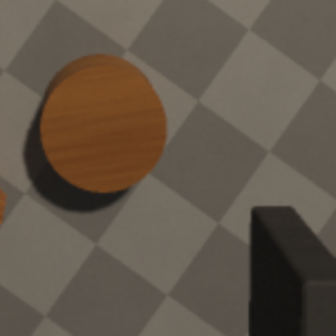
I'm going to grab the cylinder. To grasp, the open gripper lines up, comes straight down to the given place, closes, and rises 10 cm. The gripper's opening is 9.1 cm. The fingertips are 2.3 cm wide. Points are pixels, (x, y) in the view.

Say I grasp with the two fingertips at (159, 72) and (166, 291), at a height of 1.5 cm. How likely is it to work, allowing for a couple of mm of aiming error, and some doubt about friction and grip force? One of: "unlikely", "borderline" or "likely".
unlikely
